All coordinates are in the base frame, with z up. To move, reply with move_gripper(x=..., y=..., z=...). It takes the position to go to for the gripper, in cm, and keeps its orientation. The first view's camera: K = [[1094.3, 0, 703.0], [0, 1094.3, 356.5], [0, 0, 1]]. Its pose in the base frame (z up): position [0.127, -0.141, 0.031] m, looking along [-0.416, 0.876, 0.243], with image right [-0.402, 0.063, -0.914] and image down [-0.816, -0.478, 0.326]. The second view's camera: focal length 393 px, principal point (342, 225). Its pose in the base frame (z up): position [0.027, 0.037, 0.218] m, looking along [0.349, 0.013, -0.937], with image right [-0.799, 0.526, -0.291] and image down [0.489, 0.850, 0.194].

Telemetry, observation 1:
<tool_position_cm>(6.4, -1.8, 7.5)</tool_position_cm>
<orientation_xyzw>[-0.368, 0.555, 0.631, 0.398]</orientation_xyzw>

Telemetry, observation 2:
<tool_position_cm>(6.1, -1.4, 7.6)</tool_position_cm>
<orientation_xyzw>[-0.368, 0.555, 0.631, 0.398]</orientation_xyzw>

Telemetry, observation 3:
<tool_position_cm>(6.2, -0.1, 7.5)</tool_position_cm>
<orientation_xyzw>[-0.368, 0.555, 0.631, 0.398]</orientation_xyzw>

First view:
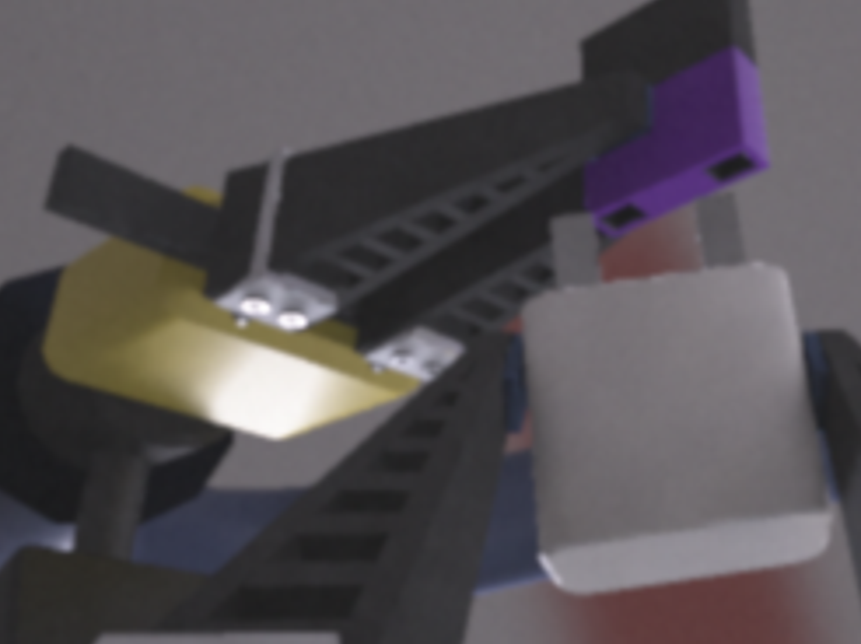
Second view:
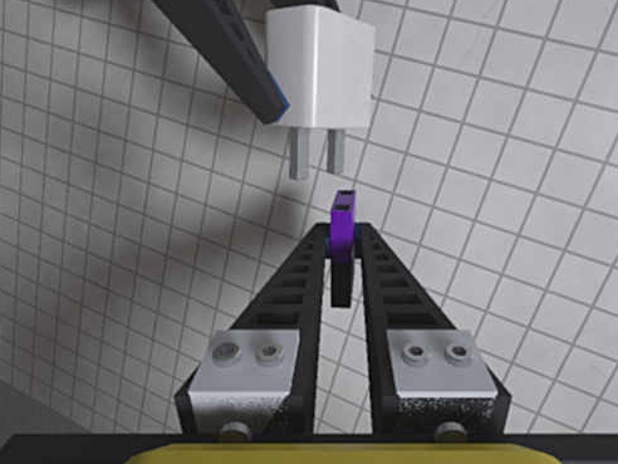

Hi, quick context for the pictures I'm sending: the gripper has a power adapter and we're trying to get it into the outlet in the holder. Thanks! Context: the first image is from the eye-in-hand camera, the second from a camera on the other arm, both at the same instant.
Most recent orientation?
[-0.368, 0.555, 0.631, 0.398]
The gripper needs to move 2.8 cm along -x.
move_gripper(x=3.4, y=-0.1, z=7.5)
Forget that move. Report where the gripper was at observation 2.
(6.1, -1.4, 7.6)
